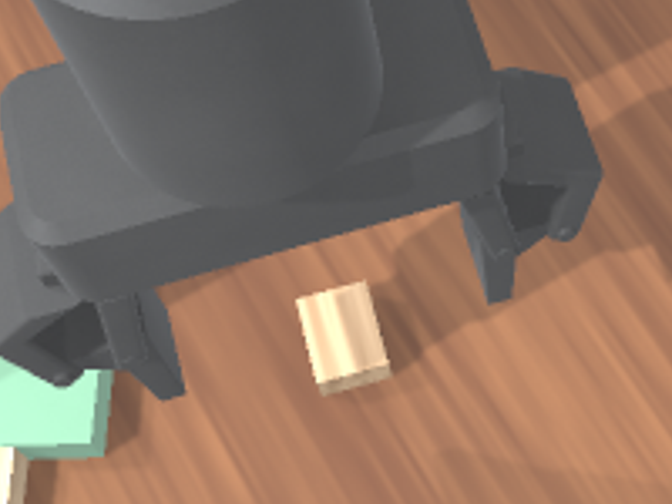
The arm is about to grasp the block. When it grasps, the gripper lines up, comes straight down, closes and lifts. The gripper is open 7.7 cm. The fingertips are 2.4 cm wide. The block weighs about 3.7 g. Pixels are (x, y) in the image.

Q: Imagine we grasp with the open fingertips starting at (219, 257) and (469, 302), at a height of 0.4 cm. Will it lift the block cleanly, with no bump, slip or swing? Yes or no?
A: No
